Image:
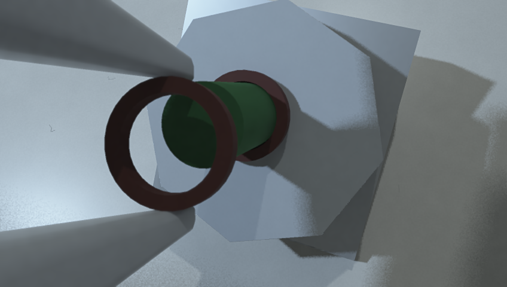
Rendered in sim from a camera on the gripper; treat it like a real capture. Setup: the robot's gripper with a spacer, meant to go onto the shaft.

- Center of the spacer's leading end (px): [175, 143]
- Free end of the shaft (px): [201, 125]
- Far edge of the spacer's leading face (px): [116, 157]
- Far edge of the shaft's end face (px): [162, 135]
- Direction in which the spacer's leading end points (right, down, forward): [0.17, 0.00, 0.98]
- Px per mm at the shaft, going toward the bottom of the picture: 4.5
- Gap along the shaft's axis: 7 mm
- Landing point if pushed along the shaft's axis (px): [187, 140]

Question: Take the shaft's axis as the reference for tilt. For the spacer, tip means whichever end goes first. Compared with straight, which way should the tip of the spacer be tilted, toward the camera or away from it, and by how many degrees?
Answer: Toward the camera, 6.2°

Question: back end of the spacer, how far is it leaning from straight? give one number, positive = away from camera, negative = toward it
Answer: -6.2°

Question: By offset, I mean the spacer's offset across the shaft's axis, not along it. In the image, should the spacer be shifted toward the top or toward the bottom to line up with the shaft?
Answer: Toward the top

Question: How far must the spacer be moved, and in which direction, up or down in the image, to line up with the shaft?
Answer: 2 mm up

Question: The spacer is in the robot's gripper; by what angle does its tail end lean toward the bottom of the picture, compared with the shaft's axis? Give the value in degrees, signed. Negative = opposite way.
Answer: -5.6

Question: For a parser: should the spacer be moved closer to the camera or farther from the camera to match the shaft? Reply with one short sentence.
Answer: It should be moved closer to the camera.
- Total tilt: 8.3 degrees
